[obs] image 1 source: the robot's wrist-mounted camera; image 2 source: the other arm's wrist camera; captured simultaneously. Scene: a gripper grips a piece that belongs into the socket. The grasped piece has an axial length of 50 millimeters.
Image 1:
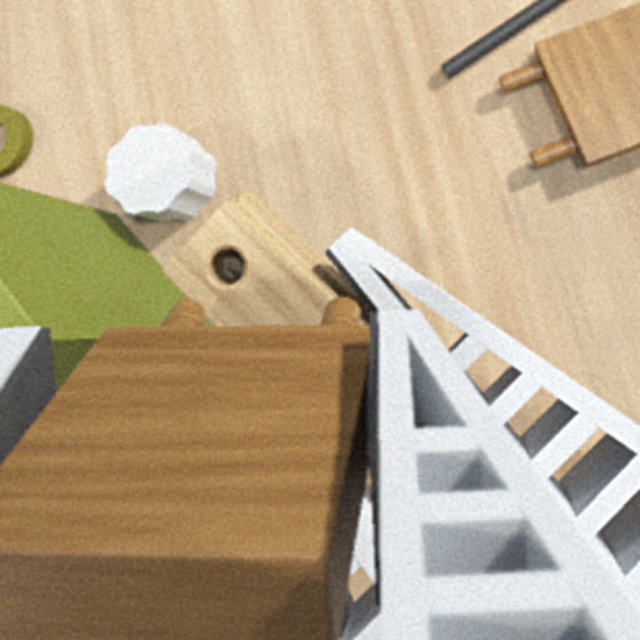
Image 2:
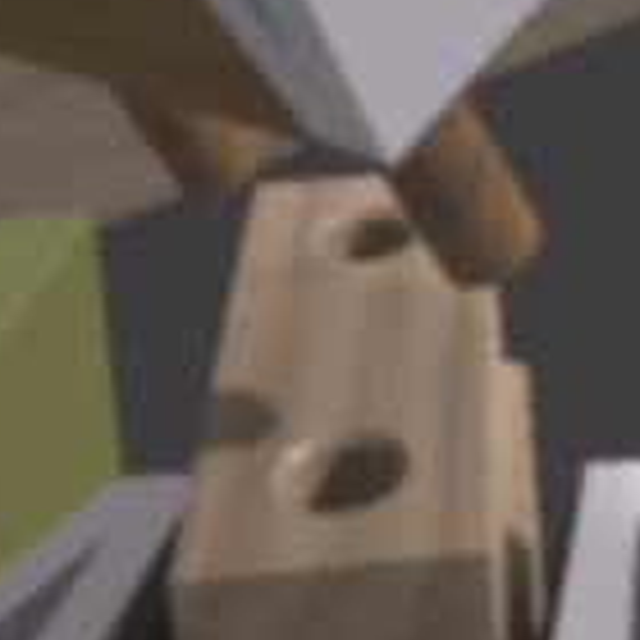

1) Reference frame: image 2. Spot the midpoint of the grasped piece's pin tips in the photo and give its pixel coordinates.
(351, 211)
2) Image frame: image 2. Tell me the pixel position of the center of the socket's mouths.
(355, 339)
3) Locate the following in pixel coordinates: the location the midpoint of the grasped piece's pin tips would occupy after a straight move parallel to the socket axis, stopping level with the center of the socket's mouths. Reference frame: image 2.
(361, 318)
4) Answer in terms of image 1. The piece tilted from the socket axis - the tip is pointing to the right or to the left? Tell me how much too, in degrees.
right, 6°
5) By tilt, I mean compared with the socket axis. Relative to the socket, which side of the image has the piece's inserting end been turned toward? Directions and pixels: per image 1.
Right
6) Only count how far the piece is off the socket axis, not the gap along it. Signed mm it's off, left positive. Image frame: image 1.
1 mm
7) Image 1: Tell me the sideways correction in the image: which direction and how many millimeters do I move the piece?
Right, 1 mm
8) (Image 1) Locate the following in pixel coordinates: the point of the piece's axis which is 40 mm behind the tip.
(171, 521)
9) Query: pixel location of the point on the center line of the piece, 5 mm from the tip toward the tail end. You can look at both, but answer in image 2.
(306, 141)
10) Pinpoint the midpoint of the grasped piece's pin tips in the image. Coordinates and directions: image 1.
(266, 312)
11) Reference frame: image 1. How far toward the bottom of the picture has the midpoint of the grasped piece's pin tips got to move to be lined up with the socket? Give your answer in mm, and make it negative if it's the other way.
+1
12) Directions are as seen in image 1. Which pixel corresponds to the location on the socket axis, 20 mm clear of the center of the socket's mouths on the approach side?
(262, 334)
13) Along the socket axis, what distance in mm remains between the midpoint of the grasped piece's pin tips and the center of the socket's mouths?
6 mm
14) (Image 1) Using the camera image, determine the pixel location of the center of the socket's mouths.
(280, 318)
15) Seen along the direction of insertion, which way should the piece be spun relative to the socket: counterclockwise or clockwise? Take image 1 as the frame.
It should be spun clockwise.
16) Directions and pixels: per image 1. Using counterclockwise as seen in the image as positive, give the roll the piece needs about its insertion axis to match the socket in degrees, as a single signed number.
-44
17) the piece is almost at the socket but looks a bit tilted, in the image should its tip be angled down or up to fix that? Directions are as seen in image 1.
its tip should be angled down.
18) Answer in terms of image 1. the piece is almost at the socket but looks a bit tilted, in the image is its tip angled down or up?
its tip is angled up.
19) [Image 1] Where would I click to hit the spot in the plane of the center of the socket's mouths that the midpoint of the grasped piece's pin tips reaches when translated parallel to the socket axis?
(271, 308)
